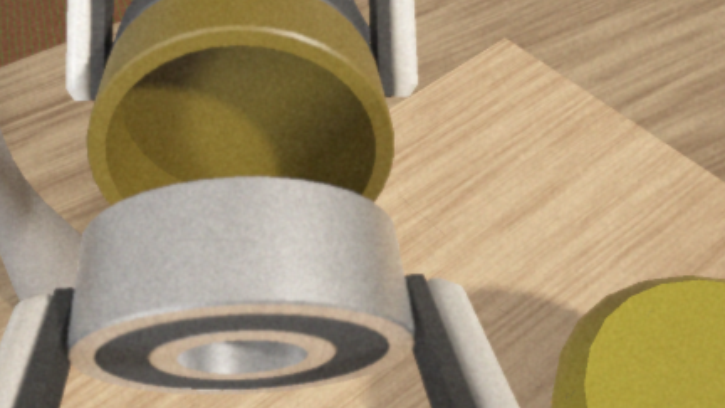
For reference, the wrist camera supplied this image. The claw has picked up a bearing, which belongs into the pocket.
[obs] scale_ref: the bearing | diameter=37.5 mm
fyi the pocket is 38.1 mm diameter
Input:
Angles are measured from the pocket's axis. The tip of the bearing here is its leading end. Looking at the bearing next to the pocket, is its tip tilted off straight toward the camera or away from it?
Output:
Its tip is tilted off toward the camera.

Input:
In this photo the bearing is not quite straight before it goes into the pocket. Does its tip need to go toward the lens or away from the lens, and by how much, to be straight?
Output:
Away from the lens, 20°

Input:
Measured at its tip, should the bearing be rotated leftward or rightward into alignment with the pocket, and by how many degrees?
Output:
Rightward, 3°

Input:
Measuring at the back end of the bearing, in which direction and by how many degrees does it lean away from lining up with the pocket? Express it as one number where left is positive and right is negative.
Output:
-3°
